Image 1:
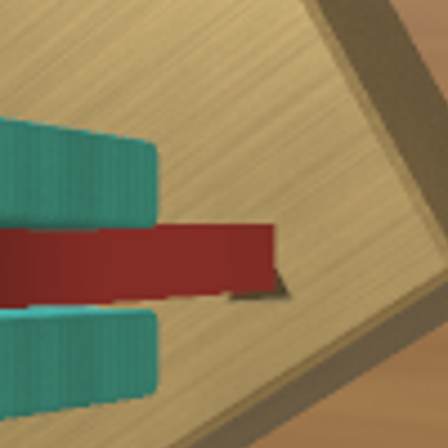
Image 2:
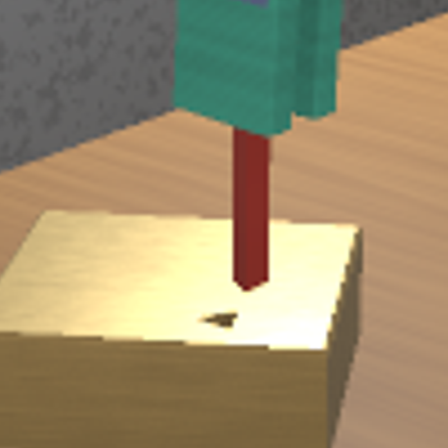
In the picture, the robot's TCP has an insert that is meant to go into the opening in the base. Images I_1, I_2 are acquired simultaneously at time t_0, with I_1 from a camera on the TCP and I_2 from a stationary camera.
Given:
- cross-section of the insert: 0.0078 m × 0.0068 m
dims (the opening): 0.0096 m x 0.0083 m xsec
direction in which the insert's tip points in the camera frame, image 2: [-0.03, 0.95, 0.30]

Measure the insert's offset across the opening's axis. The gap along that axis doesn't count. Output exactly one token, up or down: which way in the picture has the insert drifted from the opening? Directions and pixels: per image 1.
up

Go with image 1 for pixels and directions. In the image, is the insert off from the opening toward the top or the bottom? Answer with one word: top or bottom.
top
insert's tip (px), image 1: (258, 257)
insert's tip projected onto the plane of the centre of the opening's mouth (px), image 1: (294, 255)
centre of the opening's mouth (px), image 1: (259, 280)
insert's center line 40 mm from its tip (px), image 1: (25, 266)
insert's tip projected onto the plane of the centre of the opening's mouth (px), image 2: (249, 320)
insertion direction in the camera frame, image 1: [0.34, -0.03, 0.94]
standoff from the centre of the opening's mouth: 8.4 mm

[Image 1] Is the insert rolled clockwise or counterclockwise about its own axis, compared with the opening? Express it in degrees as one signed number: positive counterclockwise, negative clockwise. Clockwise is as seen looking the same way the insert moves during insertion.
-30.3
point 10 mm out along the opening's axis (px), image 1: (214, 284)
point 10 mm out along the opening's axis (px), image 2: (220, 276)
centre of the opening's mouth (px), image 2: (221, 319)
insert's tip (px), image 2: (249, 285)

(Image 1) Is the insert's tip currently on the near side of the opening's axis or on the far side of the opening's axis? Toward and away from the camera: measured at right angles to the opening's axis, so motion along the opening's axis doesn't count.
near side
